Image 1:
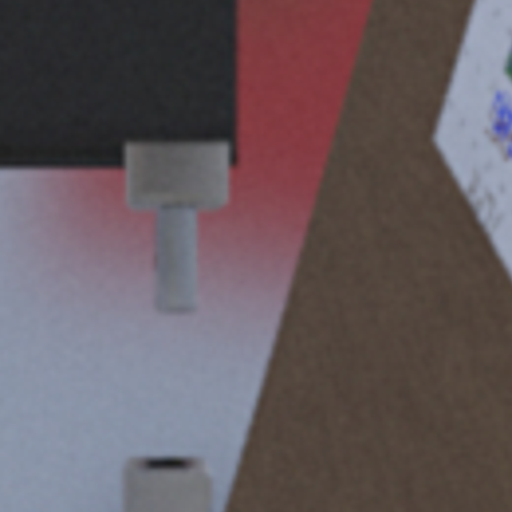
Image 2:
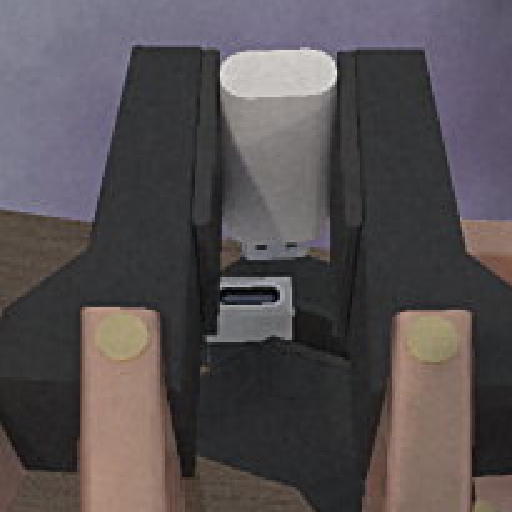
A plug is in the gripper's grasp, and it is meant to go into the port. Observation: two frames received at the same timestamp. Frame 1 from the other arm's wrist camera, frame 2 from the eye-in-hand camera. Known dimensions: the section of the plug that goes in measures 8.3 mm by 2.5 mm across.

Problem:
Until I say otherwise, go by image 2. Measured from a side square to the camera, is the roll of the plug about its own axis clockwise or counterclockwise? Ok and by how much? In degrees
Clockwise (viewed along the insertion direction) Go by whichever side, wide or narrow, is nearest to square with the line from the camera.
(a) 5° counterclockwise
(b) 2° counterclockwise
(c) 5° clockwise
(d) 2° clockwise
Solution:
a

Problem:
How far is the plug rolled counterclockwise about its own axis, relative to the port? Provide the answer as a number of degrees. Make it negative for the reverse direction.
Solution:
+2

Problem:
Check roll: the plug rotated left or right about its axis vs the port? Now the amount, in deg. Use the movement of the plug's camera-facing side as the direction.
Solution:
Right, 2°

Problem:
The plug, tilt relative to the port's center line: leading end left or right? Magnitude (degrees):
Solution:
0°

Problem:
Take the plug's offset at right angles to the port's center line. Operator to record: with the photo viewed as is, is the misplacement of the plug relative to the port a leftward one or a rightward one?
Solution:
Rightward

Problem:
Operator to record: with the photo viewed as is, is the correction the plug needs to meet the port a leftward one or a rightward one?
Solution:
Leftward

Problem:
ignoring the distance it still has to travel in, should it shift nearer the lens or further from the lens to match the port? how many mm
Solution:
nearer the lens, 0.8 mm

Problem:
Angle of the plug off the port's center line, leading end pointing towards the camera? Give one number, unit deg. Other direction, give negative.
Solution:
0
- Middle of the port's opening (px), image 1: [166, 463]
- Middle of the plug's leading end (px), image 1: [176, 312]
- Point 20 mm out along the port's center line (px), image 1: [166, 171]
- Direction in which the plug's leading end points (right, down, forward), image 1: [0.00, 1.00, -0.01]
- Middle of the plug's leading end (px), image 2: [275, 251]
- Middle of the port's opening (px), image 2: [248, 295]
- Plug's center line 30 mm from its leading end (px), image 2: [277, 105]
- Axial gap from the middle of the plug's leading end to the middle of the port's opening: 10.4 mm
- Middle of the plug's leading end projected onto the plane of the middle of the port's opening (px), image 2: [274, 290]
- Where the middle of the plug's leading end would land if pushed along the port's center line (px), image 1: [176, 468]

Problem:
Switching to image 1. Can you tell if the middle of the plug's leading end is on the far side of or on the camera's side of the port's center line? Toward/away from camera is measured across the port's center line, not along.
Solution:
Camera's side

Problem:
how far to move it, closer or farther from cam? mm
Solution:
farther, 3.6 mm
